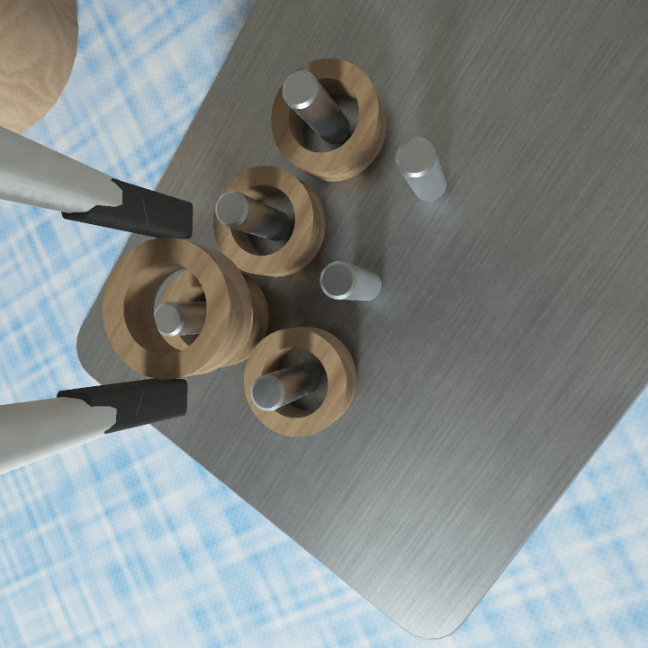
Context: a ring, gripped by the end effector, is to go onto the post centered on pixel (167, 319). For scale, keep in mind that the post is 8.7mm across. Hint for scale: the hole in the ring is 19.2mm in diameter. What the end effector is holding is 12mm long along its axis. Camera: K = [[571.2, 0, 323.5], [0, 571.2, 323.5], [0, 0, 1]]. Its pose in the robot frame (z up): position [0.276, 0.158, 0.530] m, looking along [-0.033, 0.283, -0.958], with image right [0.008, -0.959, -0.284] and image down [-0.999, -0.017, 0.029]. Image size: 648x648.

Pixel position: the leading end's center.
(191, 310)

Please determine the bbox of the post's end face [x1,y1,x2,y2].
[154, 304, 179, 333]

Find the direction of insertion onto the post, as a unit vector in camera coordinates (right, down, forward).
[0.28, -0.03, 0.96]

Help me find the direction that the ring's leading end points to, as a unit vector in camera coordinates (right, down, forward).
[0.25, 0.00, 0.97]

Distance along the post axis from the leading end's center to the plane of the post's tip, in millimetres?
9.6 mm

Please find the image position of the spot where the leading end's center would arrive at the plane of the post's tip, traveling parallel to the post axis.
(211, 309)

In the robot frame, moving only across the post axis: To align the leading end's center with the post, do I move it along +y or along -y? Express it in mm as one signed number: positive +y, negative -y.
+12.3

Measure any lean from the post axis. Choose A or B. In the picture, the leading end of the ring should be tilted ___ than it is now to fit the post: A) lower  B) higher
B

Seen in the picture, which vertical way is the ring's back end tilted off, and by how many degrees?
Up, 1.9°

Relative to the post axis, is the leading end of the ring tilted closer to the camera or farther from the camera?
Farther

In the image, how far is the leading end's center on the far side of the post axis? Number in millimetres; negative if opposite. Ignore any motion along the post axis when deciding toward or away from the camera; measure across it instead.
-12.4

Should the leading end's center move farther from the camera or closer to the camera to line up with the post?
Farther

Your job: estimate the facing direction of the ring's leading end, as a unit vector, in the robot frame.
[-0.03, 0.03, -1.00]

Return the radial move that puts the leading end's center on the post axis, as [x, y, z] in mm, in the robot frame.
[-2.4, 12.3, 0.0]

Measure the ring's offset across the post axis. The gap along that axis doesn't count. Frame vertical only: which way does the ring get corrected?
Toward the bottom

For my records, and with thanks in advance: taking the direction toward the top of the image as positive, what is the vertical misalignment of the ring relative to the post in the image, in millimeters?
+2.0 mm

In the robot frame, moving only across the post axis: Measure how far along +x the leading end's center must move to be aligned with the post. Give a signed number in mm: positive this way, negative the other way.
-2.4

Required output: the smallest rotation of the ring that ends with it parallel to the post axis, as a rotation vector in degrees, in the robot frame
[-2, -2, 0]

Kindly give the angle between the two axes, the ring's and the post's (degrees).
2.6
